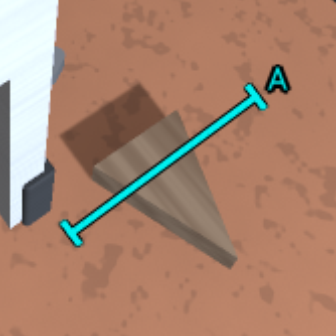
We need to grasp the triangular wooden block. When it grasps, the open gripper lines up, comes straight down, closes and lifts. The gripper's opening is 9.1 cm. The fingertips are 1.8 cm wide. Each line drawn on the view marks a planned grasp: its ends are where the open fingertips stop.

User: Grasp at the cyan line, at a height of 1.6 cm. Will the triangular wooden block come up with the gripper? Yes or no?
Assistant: No
